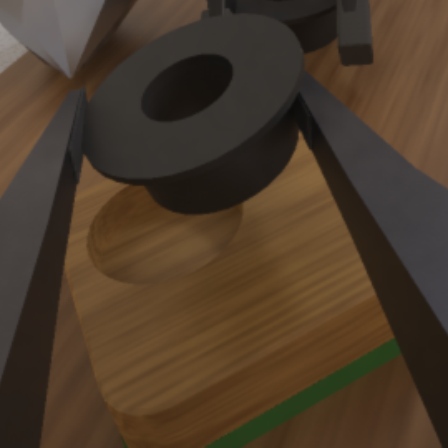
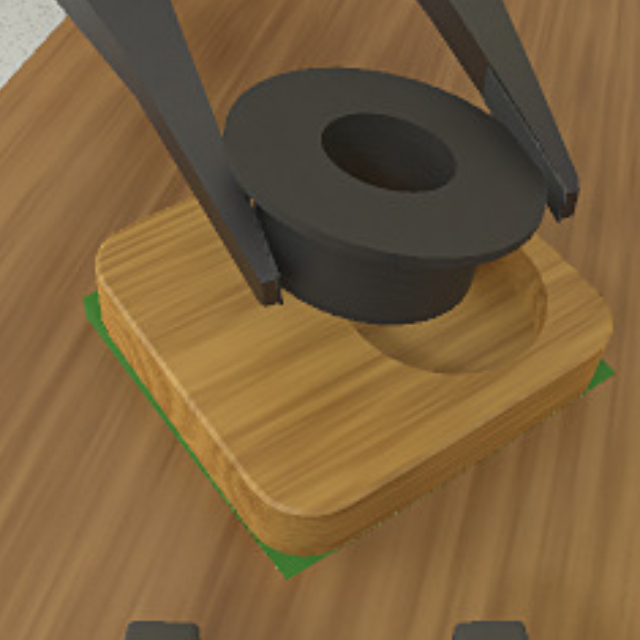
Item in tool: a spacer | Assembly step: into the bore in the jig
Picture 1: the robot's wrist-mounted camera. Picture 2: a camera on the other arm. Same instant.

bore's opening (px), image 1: (164, 219)
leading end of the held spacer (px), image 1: (219, 147)
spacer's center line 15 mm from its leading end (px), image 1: (194, 100)
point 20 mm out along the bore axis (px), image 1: (141, 154)
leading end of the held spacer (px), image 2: (362, 245)
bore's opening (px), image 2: (443, 288)
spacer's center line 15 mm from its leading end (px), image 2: (383, 173)
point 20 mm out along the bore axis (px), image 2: (461, 211)
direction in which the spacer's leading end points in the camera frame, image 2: [-0.18, 0.72, 0.67]
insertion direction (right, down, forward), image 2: [-0.04, 0.63, 0.78]
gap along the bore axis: 16.4 mm
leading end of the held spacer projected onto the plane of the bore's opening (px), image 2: (354, 308)
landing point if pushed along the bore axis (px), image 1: (234, 201)

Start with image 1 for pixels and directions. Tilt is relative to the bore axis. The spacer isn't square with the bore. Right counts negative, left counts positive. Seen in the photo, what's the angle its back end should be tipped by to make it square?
-10°

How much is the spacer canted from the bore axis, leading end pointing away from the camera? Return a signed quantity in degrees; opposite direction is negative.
+4

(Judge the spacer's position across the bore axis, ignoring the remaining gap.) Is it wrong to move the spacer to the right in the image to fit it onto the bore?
Yes

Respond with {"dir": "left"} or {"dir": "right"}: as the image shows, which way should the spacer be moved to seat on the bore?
{"dir": "left"}

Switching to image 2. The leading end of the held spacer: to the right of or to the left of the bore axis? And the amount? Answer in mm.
left, 15.3 mm

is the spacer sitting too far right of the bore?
no

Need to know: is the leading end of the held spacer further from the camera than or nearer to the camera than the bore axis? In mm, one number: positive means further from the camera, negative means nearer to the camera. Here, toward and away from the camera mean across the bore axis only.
-8.8
